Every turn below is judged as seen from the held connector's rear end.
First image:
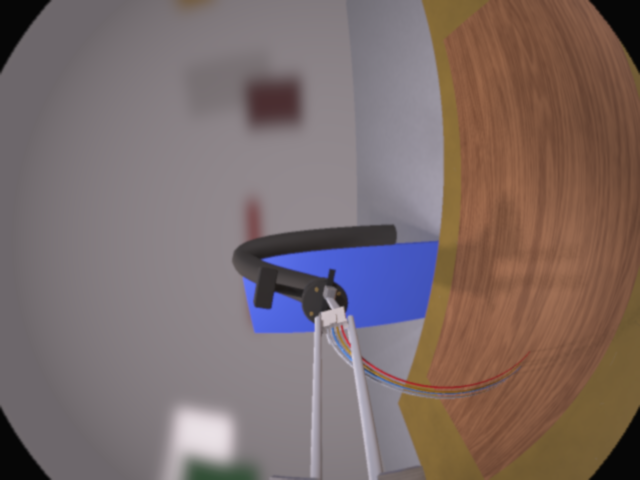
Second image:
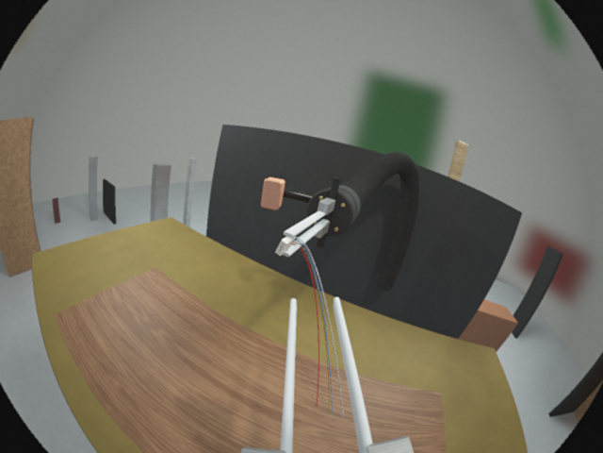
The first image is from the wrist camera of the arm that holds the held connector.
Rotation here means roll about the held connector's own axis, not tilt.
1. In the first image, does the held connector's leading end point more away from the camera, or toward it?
Away
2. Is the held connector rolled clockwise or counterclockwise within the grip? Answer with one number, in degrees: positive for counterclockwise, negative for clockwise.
+17
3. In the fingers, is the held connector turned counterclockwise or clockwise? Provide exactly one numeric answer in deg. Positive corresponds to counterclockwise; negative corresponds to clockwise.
+17
